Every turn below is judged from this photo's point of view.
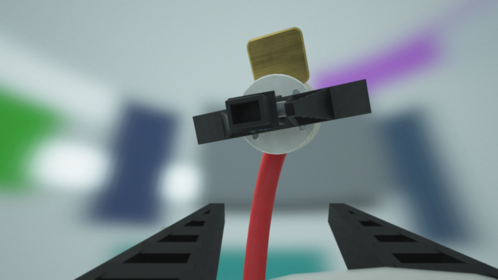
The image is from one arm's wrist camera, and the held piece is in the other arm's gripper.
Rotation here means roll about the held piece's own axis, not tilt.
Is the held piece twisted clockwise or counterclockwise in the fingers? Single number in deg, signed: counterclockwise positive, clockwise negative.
-3
